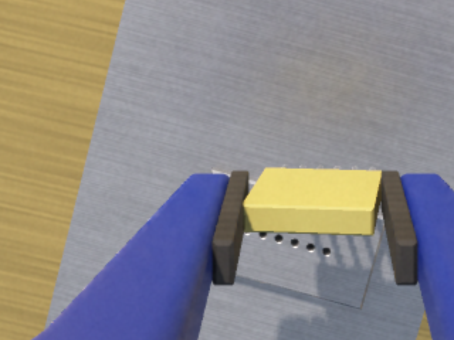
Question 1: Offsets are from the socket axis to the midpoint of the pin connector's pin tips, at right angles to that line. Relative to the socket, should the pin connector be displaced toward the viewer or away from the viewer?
Away from the viewer
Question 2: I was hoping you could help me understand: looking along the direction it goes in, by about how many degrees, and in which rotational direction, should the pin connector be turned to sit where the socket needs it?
15° clockwise
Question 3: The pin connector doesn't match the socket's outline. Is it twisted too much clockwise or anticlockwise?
anticlockwise
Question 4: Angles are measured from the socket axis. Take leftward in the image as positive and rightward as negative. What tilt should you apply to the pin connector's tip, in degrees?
4°
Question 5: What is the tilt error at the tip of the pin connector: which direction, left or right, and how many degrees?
Right, 4°
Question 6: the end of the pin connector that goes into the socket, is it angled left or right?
right
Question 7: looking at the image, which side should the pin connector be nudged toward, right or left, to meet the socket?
left
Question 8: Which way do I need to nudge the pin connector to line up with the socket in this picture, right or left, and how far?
Left, 4.2 mm
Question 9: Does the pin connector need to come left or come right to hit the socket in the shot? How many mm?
Left, 4.2 mm
